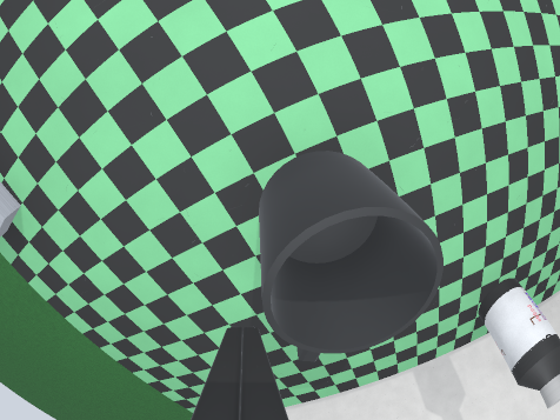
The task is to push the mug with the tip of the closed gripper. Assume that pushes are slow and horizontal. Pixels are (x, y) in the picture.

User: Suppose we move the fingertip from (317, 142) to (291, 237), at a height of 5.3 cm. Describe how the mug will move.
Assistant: It slides, and turns counterclockwise by about 15° (seen from above).
